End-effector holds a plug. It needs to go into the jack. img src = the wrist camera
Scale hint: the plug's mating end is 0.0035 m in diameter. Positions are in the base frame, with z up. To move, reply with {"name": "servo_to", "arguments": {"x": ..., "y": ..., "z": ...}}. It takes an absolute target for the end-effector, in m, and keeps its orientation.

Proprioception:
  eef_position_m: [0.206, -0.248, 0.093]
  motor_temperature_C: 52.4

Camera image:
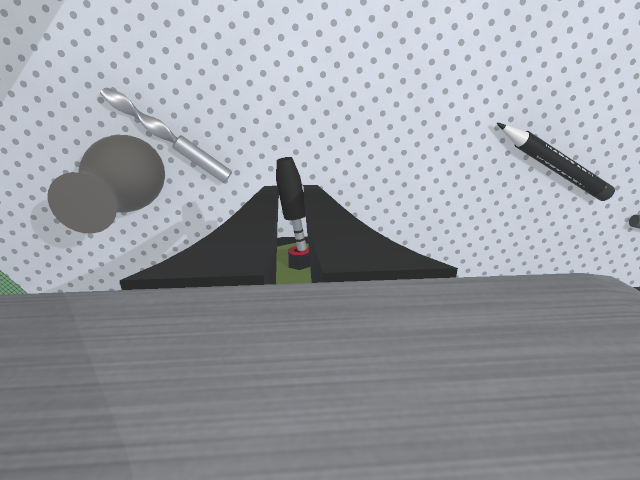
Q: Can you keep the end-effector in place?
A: {"name": "servo_to", "arguments": {"x": 0.206, "y": -0.248, "z": 0.093}}
